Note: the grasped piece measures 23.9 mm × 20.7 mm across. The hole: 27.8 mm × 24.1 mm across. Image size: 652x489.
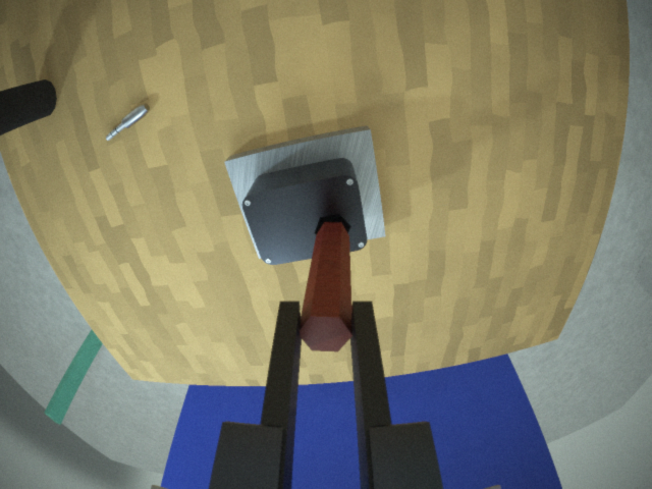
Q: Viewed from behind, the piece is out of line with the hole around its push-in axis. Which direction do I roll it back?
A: Counterclockwise
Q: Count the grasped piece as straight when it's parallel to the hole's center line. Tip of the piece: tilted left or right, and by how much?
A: Right by 3.0°
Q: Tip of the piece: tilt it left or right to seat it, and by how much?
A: Left by 3.0°
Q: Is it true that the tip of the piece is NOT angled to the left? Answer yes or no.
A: yes
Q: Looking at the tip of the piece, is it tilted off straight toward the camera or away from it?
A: Away
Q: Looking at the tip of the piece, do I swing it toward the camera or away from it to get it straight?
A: Toward
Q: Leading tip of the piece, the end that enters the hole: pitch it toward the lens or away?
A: Toward the lens
